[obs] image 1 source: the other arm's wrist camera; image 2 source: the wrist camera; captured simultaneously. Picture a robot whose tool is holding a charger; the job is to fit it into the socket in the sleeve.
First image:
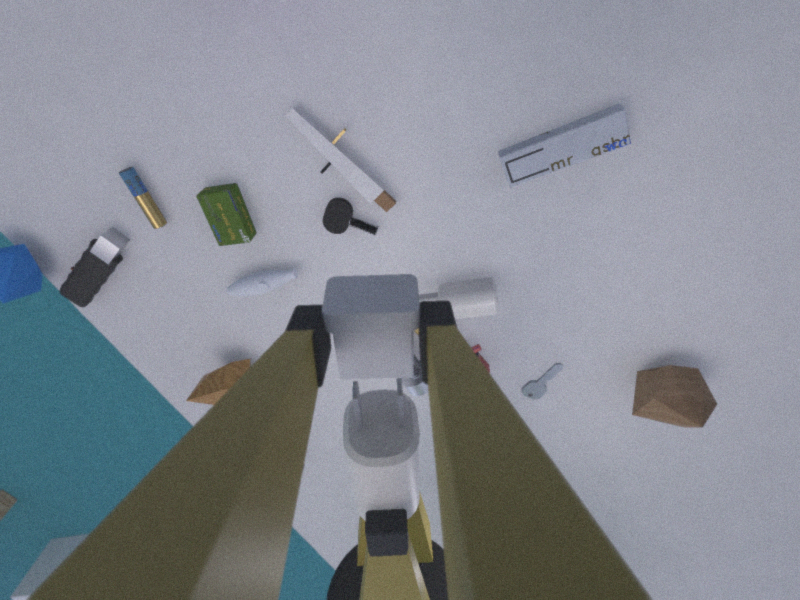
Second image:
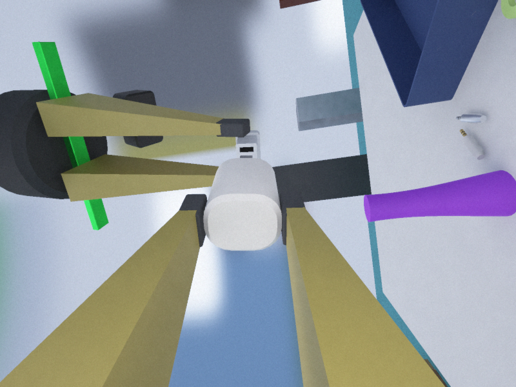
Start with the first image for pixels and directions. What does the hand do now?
Turn the charger 3° anticlockwise, as seen from its rear end. Then guide it straight in.
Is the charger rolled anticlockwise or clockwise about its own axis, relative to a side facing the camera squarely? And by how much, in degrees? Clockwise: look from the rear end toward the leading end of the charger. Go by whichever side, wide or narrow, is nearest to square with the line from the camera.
Anticlockwise, 2°
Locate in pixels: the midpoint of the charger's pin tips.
(377, 387)
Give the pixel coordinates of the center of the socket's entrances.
(377, 362)
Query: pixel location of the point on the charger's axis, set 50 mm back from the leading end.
(385, 476)
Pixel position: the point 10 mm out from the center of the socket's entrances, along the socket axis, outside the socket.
(379, 386)
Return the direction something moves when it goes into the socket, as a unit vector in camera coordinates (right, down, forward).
[-0.03, -0.77, -0.64]
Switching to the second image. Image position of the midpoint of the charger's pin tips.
(246, 168)
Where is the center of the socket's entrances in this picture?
(247, 160)
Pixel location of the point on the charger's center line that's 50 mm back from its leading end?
(243, 214)
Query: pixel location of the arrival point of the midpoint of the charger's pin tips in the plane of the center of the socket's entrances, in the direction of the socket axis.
(247, 161)
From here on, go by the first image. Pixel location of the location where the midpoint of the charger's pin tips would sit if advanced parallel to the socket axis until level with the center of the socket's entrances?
(375, 362)
